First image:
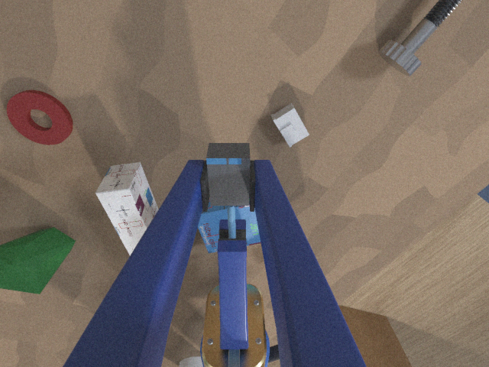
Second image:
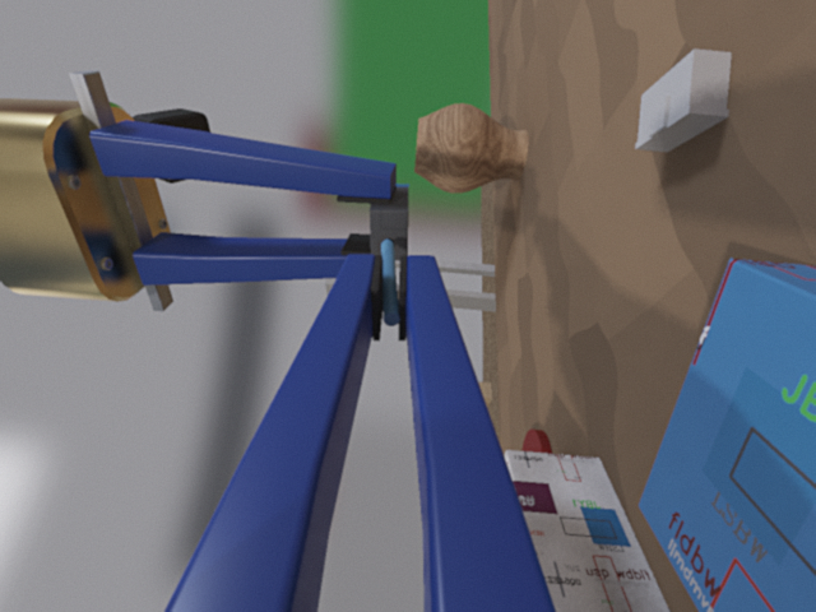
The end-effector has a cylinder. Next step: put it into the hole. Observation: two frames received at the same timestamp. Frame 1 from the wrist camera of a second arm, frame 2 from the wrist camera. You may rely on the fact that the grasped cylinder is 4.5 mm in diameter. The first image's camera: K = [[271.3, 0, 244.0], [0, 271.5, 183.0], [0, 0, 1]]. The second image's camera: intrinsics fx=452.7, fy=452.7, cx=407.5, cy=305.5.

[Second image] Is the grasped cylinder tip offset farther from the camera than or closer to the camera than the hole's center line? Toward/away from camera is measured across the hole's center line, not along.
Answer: Closer

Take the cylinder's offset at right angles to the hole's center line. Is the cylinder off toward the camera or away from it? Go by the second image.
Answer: toward

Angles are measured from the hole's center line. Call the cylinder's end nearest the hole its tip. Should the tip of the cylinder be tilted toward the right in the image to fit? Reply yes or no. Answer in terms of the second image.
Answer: yes

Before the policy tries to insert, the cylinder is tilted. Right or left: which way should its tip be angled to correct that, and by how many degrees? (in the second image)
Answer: Right, 4 degrees

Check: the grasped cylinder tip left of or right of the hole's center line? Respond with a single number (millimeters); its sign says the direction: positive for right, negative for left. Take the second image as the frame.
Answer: -0.7

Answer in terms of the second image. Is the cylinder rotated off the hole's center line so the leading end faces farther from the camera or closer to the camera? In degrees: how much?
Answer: Farther, 1°

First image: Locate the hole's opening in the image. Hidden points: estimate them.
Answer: (224, 197)

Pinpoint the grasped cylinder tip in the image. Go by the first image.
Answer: (231, 205)

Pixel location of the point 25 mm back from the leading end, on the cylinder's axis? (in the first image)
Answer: (232, 232)

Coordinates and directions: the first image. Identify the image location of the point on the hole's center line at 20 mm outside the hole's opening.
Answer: (225, 222)

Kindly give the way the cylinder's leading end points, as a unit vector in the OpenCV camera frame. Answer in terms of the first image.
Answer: [0.00, -0.74, -0.67]

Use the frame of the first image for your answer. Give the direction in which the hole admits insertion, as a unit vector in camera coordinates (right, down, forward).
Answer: [0.01, -0.79, -0.62]

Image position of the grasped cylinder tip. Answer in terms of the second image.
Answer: (387, 242)

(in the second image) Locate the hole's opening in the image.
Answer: (389, 244)

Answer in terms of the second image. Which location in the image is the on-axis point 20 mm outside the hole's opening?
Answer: (386, 270)

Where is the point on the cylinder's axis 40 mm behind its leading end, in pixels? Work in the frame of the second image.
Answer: (390, 300)

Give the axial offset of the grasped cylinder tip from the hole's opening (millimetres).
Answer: 5.8 mm

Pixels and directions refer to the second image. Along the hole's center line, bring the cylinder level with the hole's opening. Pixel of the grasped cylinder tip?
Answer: (388, 235)

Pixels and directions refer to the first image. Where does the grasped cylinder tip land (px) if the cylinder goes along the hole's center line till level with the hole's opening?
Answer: (230, 197)
